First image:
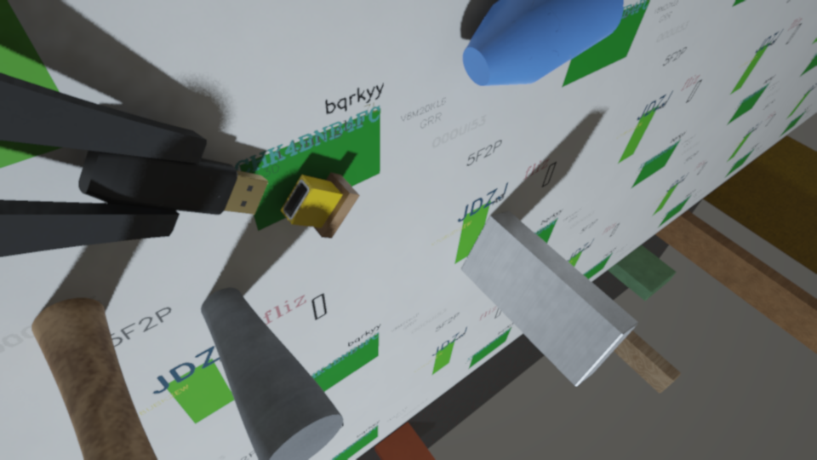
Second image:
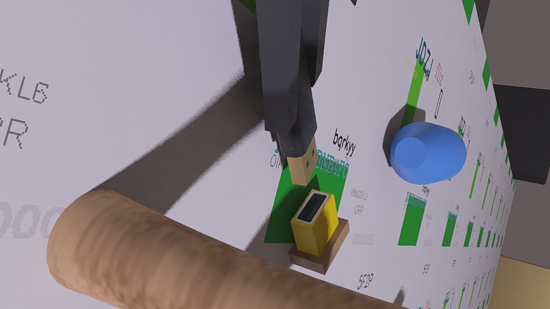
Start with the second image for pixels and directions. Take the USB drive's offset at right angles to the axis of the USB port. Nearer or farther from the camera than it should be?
nearer
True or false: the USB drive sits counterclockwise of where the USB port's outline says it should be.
True.
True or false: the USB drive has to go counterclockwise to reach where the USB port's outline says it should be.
False.
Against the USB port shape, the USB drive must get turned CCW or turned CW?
CW
